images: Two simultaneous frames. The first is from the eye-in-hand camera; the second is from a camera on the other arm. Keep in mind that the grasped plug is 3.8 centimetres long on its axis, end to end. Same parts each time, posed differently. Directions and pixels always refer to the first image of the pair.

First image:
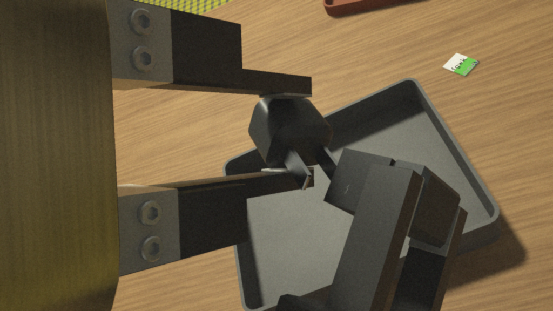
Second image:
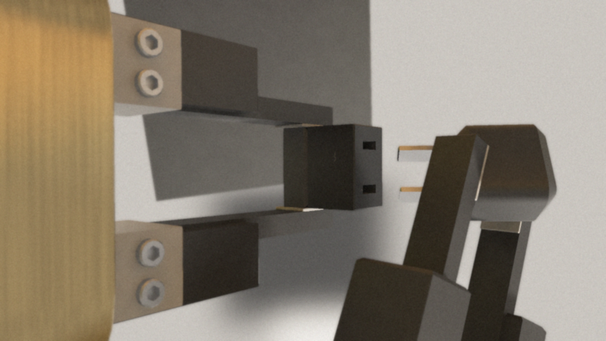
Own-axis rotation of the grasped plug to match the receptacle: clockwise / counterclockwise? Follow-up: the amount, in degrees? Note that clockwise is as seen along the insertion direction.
counterclockwise, 29.7°
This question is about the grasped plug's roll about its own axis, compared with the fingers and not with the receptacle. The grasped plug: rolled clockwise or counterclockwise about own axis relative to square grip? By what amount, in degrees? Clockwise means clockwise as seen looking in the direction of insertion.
counterclockwise, 0.6°
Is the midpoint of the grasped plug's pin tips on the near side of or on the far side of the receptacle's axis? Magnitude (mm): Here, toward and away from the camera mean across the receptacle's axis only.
near side, 2.1 mm
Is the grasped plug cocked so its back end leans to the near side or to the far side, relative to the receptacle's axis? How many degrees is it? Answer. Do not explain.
far side, 5.2°
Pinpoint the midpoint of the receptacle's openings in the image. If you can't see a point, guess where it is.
[354, 186]
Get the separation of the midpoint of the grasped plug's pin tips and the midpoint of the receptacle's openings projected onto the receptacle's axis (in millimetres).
10.0 mm

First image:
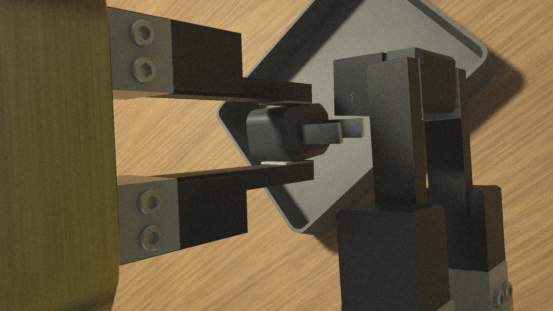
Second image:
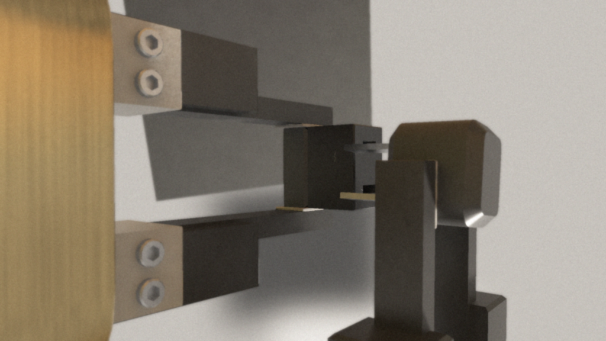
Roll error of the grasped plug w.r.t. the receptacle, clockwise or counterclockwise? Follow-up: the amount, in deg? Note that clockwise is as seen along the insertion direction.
clockwise, 6.9°
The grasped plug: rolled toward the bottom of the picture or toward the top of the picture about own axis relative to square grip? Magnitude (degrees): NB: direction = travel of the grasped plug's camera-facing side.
down, 6.9°
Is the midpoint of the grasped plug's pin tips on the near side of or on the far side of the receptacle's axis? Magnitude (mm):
near side, 2.0 mm
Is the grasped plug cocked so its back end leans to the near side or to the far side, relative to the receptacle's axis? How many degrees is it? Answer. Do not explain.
near side, 0.8°
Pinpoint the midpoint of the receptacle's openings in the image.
[355, 90]
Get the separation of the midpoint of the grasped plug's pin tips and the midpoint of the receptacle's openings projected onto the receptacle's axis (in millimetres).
0.5 mm

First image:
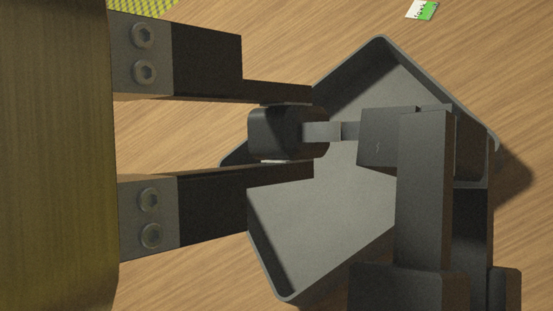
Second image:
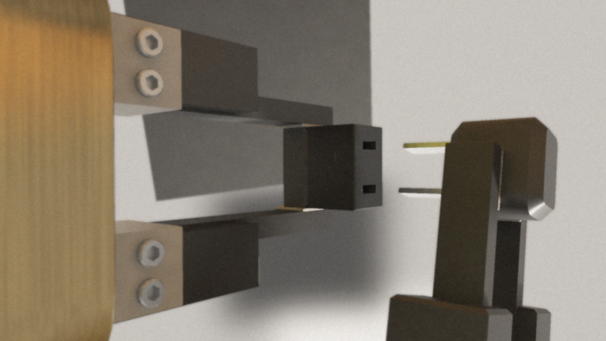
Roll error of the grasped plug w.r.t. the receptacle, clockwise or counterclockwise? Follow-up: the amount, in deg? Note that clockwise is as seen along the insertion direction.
clockwise, 13.1°
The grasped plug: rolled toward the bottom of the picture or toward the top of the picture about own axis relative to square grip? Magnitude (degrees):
0.0°
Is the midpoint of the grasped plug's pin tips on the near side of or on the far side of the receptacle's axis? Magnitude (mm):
0.0 mm
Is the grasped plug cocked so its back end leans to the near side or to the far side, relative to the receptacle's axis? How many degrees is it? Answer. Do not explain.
far side, 0.1°
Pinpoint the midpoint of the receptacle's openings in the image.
[379, 144]
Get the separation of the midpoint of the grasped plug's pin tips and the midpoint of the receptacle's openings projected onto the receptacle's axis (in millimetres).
9.2 mm
